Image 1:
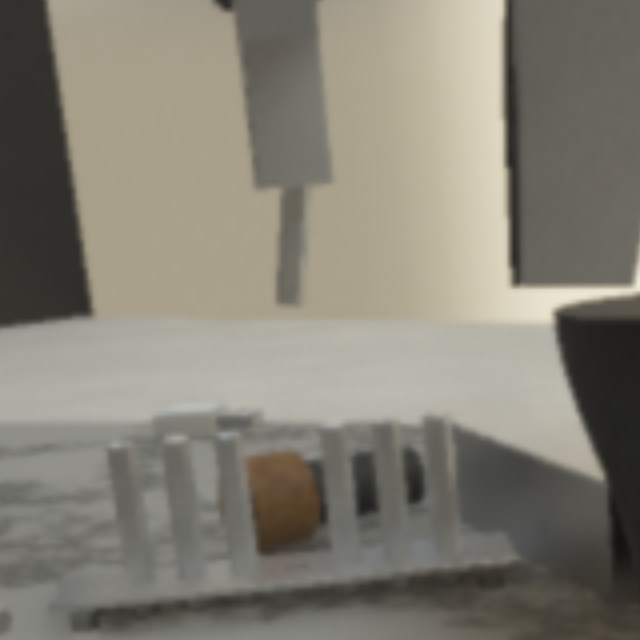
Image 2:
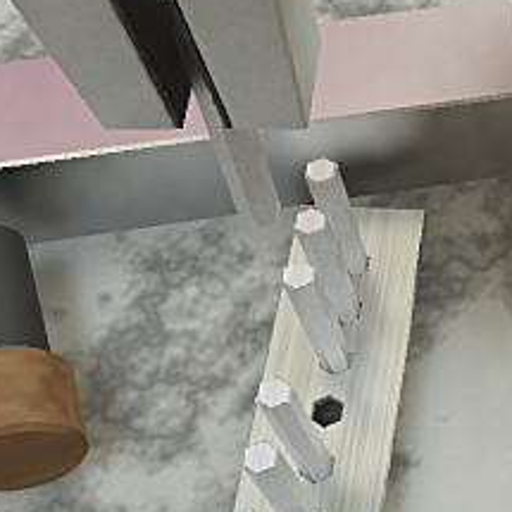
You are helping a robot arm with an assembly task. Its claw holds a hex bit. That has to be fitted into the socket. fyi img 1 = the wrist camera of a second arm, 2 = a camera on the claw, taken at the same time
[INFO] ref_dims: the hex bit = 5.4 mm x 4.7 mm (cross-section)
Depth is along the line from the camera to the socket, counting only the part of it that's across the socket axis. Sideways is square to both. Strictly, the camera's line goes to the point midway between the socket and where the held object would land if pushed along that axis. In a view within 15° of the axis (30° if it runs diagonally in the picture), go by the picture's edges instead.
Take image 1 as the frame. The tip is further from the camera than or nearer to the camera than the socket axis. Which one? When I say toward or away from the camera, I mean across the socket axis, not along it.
Nearer
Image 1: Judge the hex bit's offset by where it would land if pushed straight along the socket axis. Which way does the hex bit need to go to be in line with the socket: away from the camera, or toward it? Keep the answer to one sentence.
It needs to go away from the camera.
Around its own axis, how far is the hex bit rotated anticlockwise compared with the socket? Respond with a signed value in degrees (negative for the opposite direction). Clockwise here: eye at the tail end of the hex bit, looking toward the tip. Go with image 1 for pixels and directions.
3
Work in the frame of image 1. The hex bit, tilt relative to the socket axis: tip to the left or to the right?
Left
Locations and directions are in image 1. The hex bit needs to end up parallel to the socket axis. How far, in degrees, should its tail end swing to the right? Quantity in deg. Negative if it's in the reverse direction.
-10
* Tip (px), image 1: (290, 305)
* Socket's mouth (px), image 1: (296, 566)
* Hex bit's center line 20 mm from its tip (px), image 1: (296, 192)
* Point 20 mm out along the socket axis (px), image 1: (284, 463)
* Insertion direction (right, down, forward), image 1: [0.07, 0.95, 0.29]
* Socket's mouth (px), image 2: (326, 411)
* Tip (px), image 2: (261, 215)
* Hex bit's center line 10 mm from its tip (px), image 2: (241, 155)
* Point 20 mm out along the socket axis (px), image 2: (297, 354)
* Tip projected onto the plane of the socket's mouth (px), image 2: (341, 387)
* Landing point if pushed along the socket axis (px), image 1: (319, 566)
